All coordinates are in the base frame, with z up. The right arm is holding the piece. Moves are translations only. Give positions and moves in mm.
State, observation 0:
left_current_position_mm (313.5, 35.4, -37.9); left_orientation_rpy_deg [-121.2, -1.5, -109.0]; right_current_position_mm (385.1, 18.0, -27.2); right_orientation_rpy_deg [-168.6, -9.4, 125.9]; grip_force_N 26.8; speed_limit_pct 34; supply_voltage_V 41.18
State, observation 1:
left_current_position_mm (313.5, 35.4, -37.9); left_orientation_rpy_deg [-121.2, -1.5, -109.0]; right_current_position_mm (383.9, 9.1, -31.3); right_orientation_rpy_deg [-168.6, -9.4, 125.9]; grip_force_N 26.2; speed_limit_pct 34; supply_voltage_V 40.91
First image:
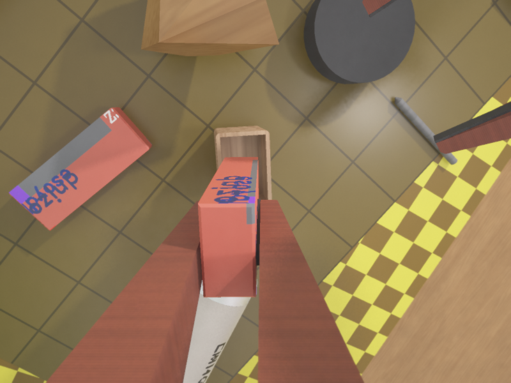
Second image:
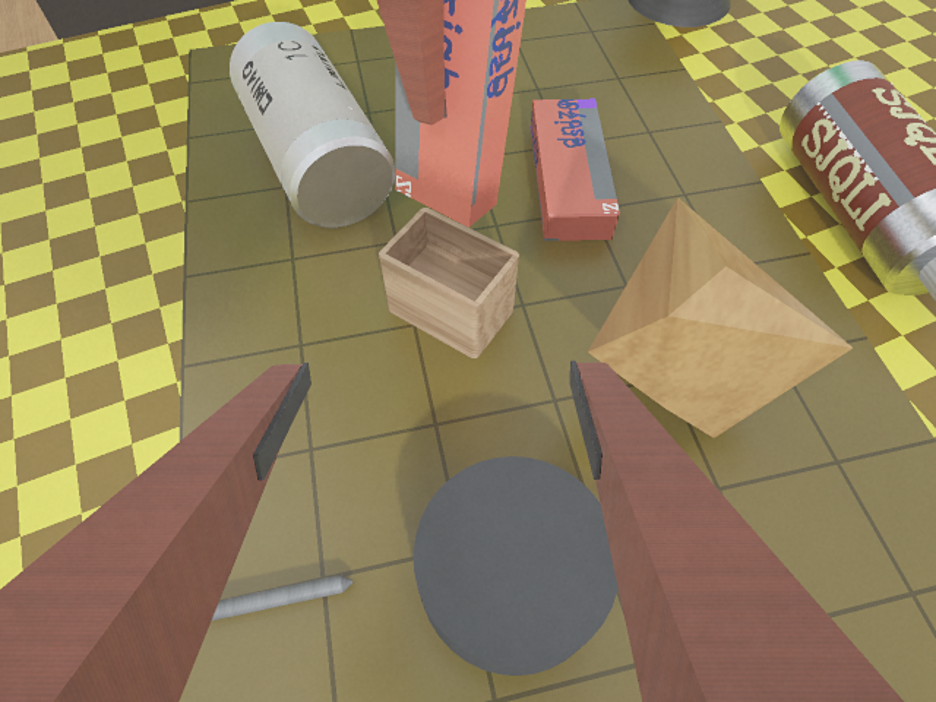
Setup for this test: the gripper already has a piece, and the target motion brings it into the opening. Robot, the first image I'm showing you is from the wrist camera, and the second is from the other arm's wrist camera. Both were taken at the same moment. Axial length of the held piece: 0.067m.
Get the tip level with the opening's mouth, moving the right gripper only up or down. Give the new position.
(383.9, 9.1, -50.3)
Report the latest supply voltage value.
40.91 V
